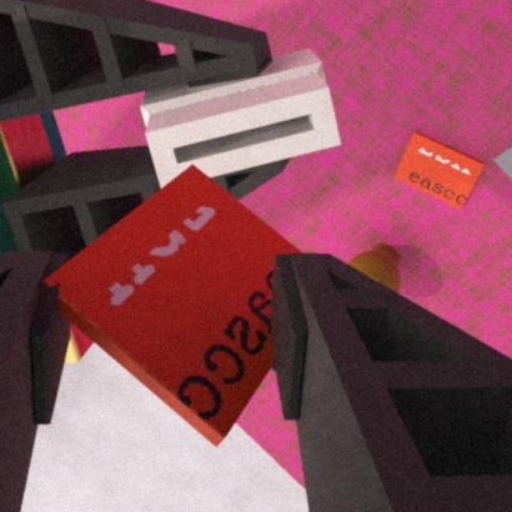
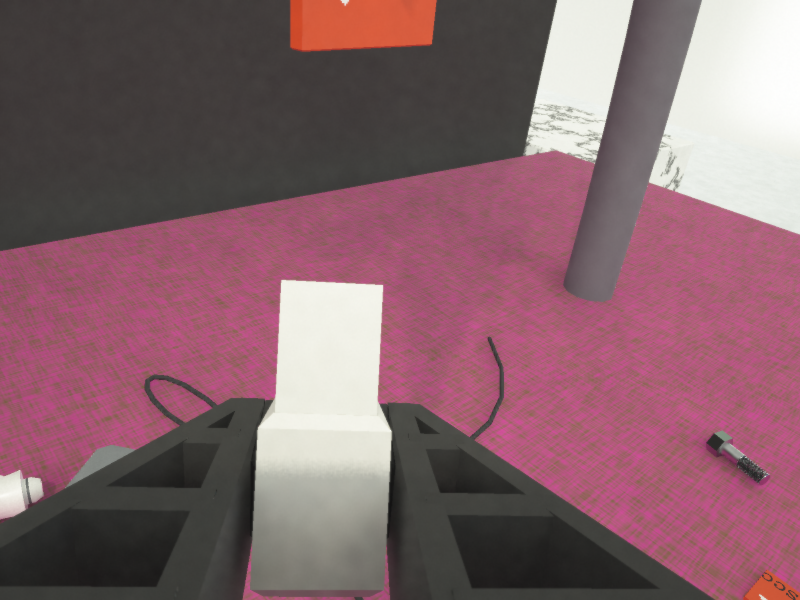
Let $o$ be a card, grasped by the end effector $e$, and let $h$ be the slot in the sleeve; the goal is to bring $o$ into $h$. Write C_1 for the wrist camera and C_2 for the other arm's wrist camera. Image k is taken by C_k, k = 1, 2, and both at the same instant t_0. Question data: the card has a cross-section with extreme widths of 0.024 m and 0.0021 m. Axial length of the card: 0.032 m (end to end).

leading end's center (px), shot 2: (367, 47)
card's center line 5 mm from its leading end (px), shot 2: (370, 5)
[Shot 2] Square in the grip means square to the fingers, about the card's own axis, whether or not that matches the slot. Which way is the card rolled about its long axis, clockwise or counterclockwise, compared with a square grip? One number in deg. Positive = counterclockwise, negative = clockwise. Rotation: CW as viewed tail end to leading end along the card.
-27
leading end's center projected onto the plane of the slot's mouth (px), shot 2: (355, 286)
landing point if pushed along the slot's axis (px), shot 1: (244, 156)
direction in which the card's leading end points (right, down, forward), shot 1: [0.40, -0.34, 0.85]
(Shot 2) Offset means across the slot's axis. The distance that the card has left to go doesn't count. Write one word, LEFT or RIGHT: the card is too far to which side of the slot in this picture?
RIGHT
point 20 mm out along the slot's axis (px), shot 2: (339, 133)
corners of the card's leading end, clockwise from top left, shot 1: (193, 163), (331, 274), (323, 284), (186, 173)
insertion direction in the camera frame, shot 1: [-0.08, -0.26, 0.96]
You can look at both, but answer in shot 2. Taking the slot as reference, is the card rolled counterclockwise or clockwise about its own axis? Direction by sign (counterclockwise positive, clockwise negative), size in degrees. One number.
-46
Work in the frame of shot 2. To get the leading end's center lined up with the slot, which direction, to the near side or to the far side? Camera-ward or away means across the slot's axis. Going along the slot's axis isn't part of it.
far side
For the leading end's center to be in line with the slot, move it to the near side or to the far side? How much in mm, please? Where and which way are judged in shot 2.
0.7 mm to the far side
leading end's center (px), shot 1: (257, 223)
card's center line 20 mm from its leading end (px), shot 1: (186, 301)
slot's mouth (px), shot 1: (244, 138)
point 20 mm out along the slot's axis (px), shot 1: (252, 175)
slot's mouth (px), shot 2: (332, 285)
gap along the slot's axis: 31.3 mm
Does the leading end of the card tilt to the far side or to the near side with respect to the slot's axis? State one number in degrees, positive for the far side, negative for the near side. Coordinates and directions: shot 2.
+29
